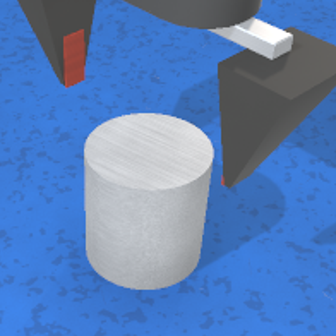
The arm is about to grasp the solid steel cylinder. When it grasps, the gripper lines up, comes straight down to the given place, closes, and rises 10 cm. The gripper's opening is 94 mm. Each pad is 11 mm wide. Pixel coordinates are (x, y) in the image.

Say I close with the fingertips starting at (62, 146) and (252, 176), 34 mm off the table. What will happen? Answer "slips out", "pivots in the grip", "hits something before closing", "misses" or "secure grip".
slips out
